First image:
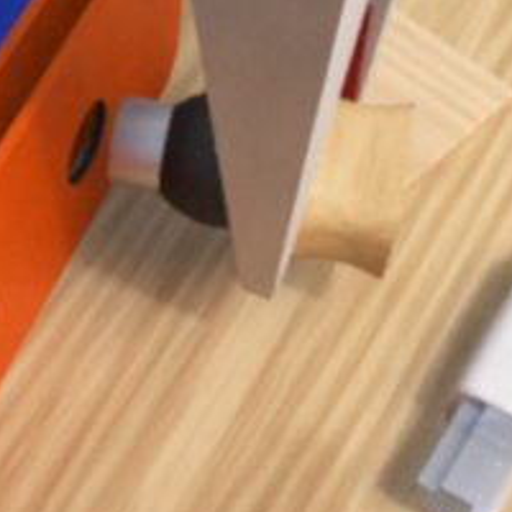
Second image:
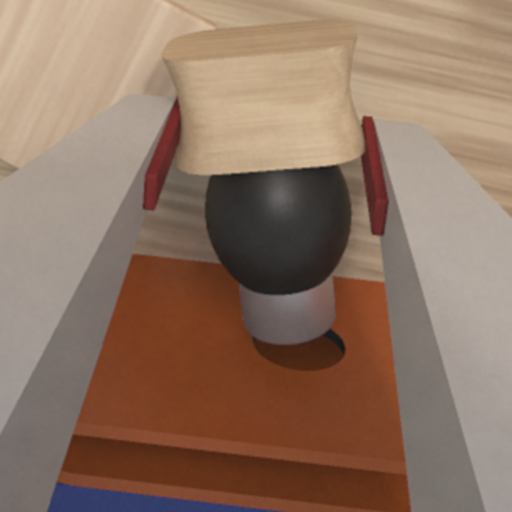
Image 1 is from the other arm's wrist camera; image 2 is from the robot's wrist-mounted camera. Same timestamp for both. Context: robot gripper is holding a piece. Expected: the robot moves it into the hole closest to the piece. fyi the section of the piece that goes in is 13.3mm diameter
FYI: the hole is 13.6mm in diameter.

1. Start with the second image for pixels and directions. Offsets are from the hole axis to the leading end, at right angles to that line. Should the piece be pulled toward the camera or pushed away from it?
pushed
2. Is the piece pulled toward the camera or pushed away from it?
pulled
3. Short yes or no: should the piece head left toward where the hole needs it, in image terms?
No
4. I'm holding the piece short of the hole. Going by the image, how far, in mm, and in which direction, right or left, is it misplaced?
2 mm, left
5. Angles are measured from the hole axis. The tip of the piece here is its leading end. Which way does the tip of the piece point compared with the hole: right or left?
Right
